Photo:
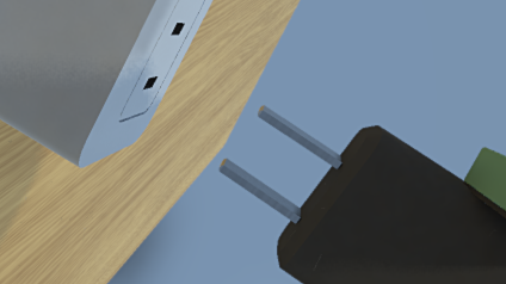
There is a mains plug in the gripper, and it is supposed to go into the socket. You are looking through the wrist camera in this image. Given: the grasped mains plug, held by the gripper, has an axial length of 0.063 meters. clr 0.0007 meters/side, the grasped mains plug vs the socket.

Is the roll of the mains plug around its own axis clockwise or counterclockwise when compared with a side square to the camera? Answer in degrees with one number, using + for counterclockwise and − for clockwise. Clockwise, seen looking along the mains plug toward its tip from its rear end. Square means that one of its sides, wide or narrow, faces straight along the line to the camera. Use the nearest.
11
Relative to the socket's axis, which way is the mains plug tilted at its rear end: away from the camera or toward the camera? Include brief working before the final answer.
Tip at [240, 136]
30 mm back along its center line: [378, 229]
If it were straight, that would be at [389, 219]
The difference has a component of 2.6 px away from the camera
At about 0.77 px/mm, that's 2.6 / 0.77 = 3.4 mm
Its rear end leans asin(3.4 / 30) = 7° that way, so its tip points toward the camera
=> Away
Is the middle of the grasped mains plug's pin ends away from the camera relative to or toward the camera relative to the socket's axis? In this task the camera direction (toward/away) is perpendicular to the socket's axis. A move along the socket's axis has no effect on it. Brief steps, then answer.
Tip at [240, 136], socket at [164, 56]
Gap along the axis ≈ 22.5 mm
Pushed straight in, it lands at [138, 80]
Its miss has a component of 10.2 px toward the camera
Scale that way ≈ 1.04 px/mm
Offset = 10.2 / 1.04 = 9.8 mm
=> Toward
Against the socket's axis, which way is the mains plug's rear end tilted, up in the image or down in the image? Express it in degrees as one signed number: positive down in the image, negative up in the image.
5
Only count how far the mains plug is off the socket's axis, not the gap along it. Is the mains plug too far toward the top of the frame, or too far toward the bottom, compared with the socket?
Too far toward the bottom
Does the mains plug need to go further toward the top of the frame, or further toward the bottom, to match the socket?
Further toward the top
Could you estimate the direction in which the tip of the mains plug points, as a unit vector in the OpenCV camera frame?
[-0.81, -0.56, 0.15]
